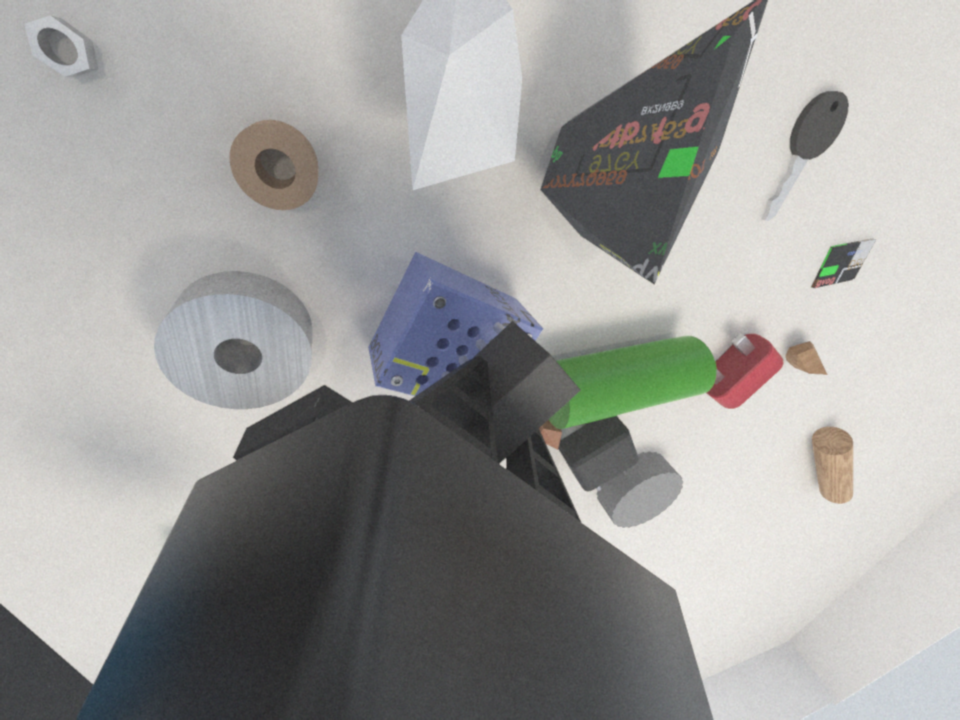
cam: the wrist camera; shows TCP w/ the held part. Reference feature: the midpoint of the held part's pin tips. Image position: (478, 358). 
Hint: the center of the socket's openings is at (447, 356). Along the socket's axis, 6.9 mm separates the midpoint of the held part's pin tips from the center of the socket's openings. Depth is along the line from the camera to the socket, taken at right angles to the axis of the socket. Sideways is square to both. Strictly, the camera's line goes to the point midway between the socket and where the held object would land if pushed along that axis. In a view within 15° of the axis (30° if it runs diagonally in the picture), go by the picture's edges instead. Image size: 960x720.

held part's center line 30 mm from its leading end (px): (513, 404)
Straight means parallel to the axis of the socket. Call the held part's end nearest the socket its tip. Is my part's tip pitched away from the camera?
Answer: Yes.
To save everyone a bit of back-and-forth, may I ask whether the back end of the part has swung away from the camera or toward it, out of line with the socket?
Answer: Toward
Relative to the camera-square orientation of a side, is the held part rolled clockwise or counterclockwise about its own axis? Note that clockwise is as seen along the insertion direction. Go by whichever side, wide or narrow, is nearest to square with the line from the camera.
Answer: counterclockwise
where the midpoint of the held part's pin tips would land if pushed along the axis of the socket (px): (472, 348)
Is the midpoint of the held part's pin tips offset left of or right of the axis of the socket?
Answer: right
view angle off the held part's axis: 32 deg
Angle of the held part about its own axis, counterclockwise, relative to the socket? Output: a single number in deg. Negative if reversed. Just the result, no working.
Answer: -21
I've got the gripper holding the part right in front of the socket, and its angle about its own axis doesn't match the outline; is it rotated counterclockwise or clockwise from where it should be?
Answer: It's rotated 21° clockwise from where it should be.
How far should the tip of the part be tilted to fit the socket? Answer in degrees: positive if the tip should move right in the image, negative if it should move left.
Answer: +3°
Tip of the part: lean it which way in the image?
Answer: Right
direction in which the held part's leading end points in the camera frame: [-0.32, -0.43, 0.84]
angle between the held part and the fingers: 28 deg
